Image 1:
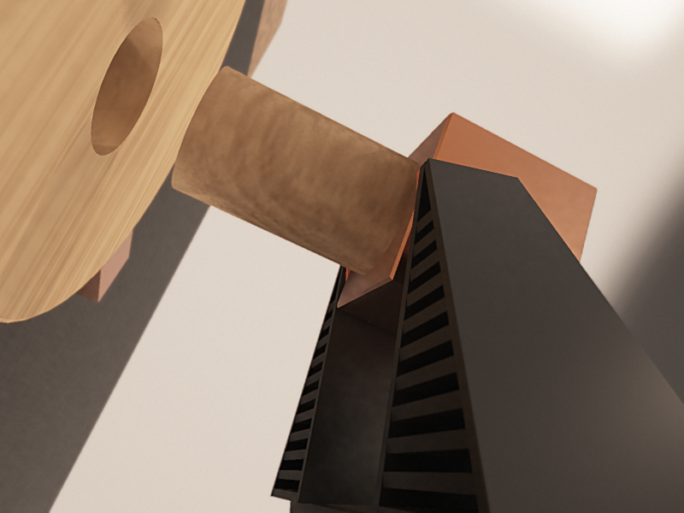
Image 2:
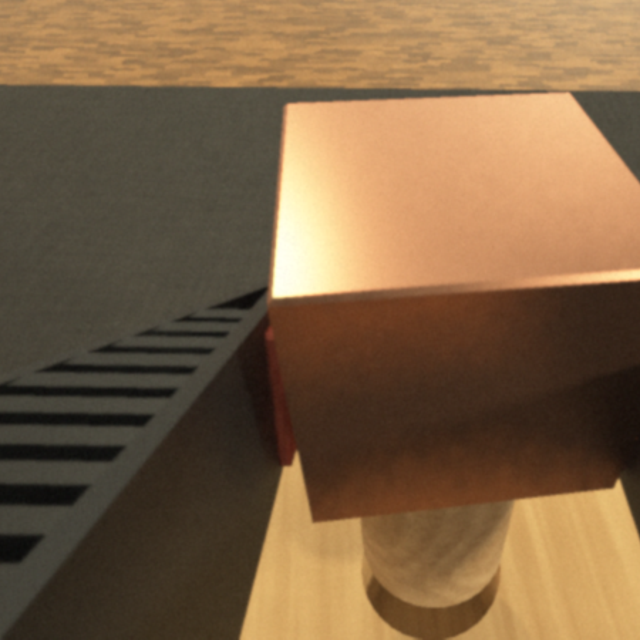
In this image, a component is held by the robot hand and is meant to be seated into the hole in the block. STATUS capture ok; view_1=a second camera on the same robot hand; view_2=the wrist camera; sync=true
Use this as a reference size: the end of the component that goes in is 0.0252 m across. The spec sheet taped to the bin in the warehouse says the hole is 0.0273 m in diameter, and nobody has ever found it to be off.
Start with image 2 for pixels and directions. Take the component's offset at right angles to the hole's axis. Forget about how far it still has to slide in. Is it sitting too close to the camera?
Yes

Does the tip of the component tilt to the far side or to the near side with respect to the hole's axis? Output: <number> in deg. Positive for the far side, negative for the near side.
0

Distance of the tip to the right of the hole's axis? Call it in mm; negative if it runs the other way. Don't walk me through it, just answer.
+0.1

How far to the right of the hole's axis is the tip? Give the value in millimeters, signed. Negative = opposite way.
+0.1
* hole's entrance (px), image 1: x=129, y=88
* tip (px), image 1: x=201, y=128
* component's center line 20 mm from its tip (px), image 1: x=296, y=174
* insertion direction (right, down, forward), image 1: [-0.90, -0.41, -0.15]
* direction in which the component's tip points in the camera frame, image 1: [-0.90, -0.42, -0.16]
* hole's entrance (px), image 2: x=430, y=564
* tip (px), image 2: x=432, y=533
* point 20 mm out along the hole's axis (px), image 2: x=433, y=513
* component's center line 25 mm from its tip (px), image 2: x=438, y=454
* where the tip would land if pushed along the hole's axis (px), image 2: x=431, y=569
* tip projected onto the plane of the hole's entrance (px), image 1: x=126, y=92
